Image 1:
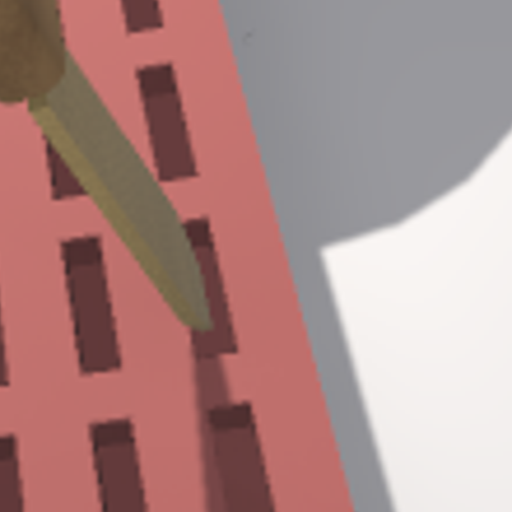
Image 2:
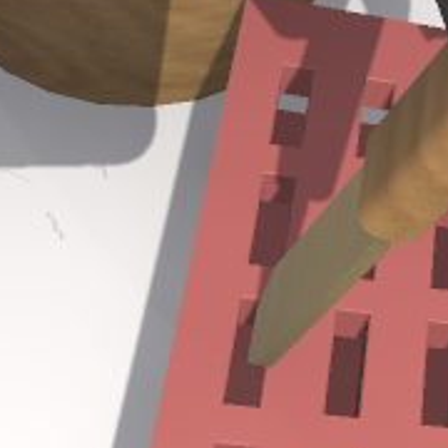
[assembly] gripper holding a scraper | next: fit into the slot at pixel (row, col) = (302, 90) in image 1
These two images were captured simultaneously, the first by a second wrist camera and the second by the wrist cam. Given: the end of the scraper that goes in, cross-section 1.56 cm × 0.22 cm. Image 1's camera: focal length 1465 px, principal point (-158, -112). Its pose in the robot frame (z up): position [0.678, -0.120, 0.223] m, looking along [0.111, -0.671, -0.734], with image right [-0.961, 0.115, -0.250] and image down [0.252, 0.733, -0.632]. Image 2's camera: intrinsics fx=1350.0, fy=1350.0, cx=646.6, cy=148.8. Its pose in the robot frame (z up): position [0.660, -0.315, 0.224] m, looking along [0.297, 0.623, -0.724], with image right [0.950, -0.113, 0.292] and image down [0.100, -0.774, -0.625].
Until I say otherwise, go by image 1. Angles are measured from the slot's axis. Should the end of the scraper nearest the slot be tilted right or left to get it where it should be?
left
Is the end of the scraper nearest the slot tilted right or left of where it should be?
right
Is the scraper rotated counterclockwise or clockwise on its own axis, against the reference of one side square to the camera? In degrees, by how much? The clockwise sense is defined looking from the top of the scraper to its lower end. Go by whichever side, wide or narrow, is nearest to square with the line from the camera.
Clockwise, 20 degrees
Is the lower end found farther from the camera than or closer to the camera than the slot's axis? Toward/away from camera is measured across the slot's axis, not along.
Closer
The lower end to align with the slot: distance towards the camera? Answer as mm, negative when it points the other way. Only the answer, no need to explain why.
-2.7
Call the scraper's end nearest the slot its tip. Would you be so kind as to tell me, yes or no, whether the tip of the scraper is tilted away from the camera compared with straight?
No
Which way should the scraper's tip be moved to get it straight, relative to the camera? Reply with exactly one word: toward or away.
away
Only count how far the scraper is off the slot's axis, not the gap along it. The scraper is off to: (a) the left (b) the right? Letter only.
b
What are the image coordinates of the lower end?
(202, 299)
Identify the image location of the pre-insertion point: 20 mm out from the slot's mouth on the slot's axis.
(69, 232)
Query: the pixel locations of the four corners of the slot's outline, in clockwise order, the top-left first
(61, 241), (98, 235), (121, 368), (81, 374)
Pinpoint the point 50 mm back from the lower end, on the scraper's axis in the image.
(40, 65)
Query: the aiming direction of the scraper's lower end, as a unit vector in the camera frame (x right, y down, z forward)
[0.49, 0.67, 0.56]
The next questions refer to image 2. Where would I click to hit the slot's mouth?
(347, 361)
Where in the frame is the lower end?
(256, 334)
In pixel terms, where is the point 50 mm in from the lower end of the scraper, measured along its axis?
(382, 197)
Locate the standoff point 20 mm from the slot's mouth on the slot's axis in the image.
(366, 290)
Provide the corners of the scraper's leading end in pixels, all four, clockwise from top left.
(257, 306), (264, 308), (254, 364), (247, 362)
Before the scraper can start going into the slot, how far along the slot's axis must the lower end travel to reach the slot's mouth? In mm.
0.9 mm
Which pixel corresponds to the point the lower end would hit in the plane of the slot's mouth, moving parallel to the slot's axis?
(255, 338)
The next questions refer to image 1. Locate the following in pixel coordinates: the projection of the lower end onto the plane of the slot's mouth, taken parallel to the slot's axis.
(202, 302)
